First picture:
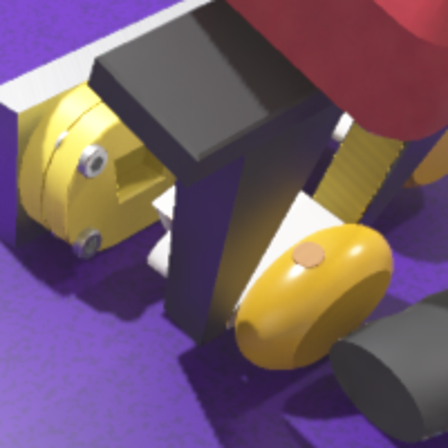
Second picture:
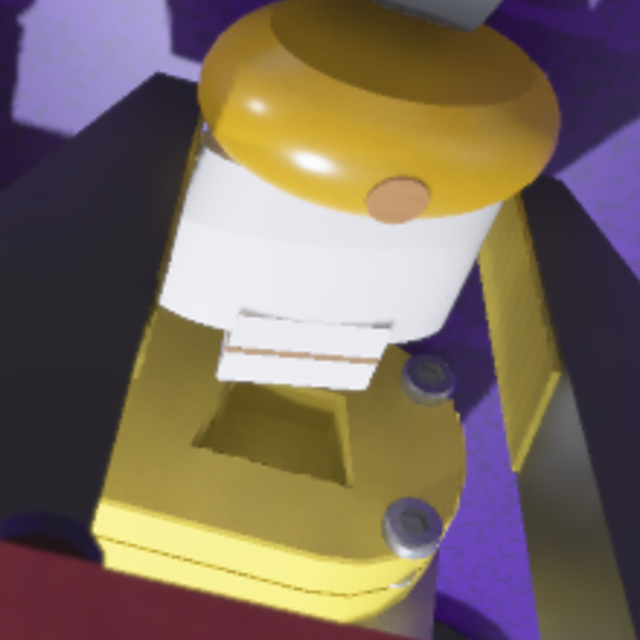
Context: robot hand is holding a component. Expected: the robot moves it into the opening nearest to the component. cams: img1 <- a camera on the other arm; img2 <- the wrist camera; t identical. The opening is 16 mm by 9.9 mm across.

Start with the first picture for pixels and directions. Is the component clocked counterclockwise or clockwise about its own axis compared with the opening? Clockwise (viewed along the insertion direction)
Counterclockwise

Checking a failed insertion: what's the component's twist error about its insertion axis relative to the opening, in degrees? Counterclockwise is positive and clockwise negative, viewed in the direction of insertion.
16°

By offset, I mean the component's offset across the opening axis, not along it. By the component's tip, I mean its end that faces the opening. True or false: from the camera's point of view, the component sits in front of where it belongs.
False

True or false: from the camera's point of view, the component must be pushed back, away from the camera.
False

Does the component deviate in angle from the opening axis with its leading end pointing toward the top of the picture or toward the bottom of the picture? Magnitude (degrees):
Up, 5°
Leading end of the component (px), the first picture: [184, 195]
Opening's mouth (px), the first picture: [144, 167]
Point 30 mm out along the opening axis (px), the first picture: [266, 244]
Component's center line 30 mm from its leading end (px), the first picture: [301, 286]
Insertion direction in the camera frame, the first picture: [-0.67, -0.51, 0.53]
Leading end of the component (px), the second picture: [285, 349]
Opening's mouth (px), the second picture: [281, 423]
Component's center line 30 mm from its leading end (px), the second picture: [372, 130]
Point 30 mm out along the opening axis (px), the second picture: [349, 232]
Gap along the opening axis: 9 mm
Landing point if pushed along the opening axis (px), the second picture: [268, 399]
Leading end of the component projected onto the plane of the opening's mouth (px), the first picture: [150, 174]
